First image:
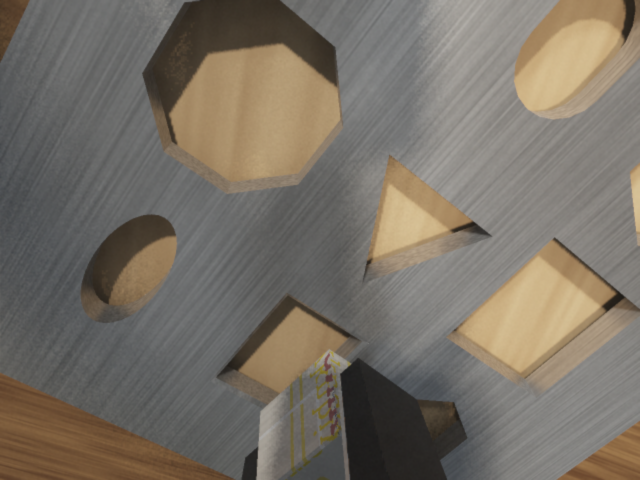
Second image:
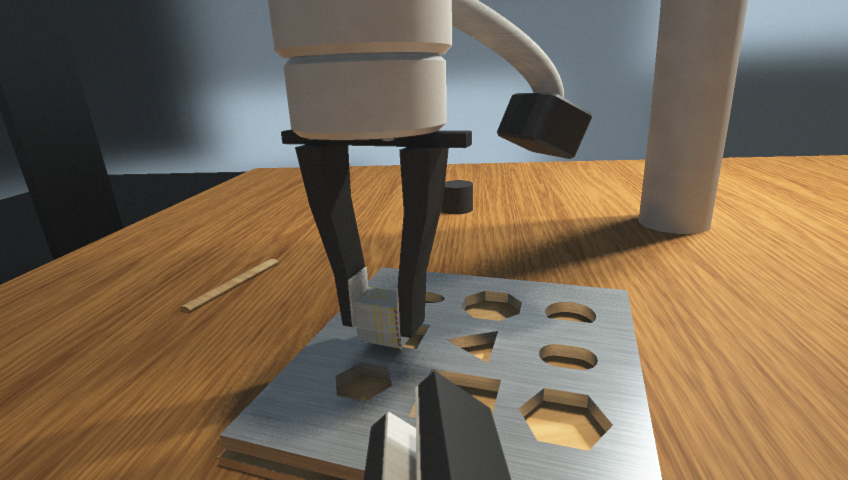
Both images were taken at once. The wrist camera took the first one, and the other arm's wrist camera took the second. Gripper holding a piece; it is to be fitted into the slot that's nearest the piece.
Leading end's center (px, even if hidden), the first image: (320, 395)
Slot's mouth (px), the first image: (287, 362)
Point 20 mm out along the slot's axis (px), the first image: (286, 431)
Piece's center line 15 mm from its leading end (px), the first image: (325, 450)
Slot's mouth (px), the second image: (396, 332)
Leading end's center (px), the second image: (386, 336)
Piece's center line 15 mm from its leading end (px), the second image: (384, 310)
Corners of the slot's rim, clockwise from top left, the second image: (379, 319), (428, 325), (415, 347), (362, 339)
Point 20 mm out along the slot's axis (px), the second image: (393, 298)
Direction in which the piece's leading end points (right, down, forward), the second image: [0.06, 0.92, 0.37]
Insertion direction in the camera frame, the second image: [0.05, 0.94, 0.35]
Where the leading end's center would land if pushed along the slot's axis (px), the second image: (387, 342)
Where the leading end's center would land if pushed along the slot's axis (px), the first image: (319, 384)

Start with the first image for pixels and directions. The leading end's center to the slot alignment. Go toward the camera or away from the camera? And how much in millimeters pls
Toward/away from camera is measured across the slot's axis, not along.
Toward, 7.0 mm

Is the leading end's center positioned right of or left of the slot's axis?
Right

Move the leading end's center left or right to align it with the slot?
Left

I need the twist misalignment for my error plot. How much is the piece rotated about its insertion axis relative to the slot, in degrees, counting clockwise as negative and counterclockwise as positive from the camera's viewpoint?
-4°

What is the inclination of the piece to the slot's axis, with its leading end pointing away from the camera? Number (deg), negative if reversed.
-1
